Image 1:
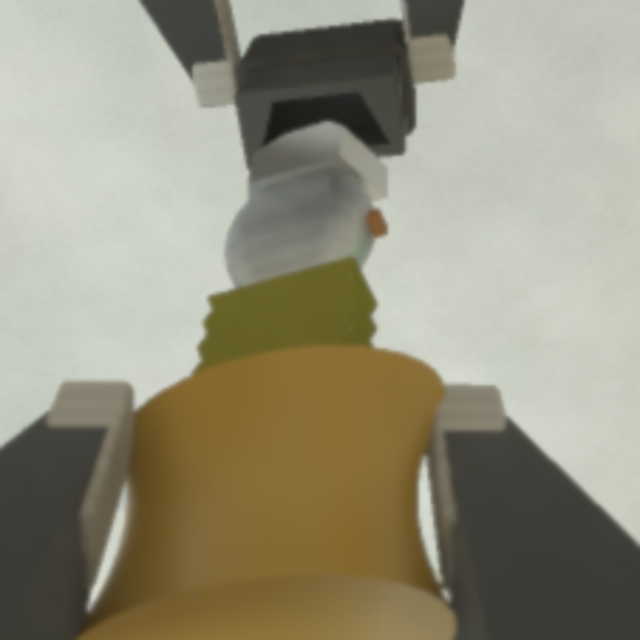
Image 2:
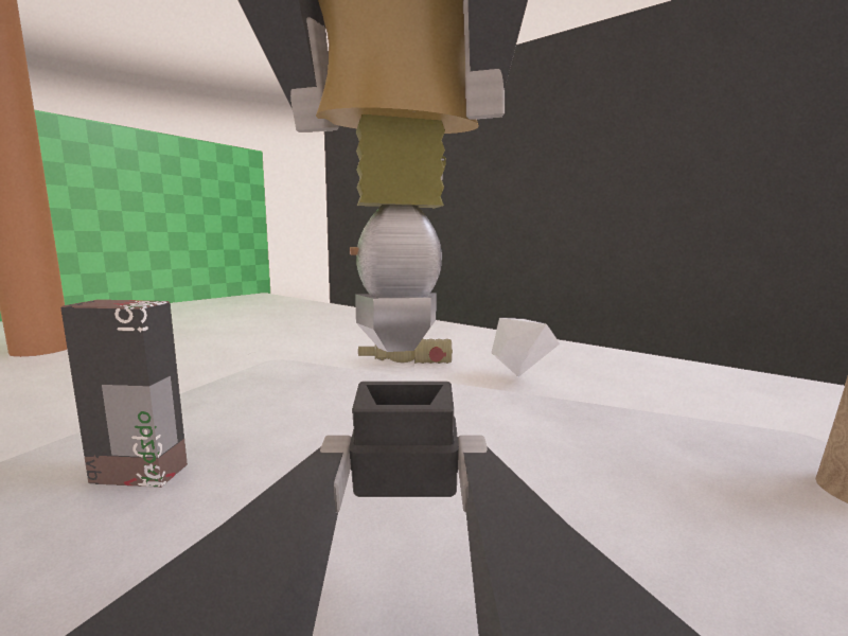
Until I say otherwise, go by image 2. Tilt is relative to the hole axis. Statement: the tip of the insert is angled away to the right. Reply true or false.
false

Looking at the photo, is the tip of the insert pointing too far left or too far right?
It's pointing too far left.

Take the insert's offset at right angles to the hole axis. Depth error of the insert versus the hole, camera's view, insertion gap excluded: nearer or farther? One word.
nearer

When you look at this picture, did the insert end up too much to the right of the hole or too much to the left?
left

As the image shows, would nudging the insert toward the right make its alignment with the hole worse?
No

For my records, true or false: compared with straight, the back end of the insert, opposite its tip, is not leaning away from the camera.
False

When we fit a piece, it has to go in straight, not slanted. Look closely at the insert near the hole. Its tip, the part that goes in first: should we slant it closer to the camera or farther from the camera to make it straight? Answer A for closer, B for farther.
B
